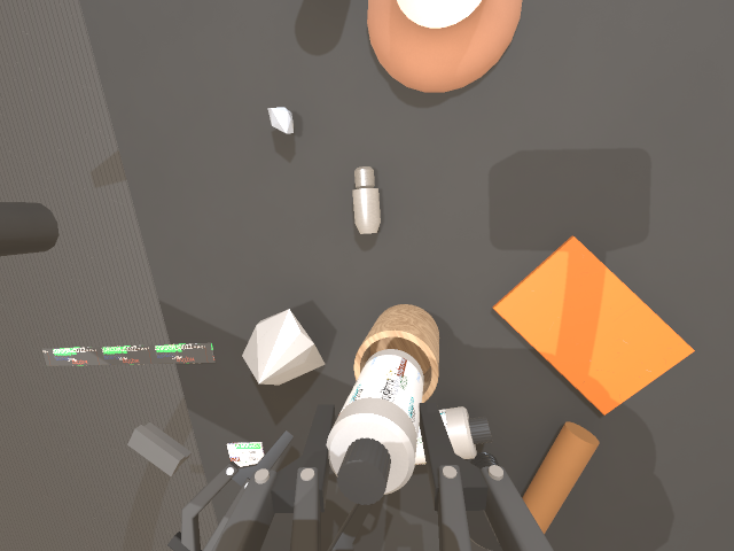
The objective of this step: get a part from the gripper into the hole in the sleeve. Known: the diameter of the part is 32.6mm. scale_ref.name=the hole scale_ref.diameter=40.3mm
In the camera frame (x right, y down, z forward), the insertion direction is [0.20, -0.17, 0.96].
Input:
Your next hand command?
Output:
It's lined up and straight, so push it straight in.
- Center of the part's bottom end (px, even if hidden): [393, 376]
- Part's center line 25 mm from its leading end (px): [386, 399]
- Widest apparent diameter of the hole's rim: 73 px
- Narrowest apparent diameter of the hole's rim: 66 px
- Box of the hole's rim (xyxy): [360, 336, 431, 405]
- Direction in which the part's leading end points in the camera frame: [0.20, -0.17, 0.96]
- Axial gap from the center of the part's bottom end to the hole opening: 7.9 mm
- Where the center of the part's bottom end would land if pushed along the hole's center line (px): [395, 370]
